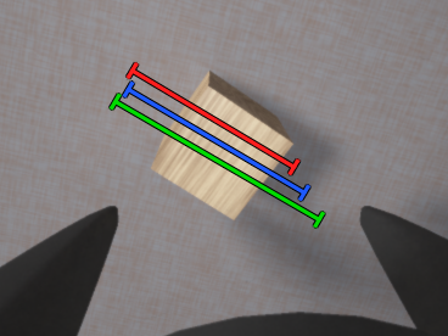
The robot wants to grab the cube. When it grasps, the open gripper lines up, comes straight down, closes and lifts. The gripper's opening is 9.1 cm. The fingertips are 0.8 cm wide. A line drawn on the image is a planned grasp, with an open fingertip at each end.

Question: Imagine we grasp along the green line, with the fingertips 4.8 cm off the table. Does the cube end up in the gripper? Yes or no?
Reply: No
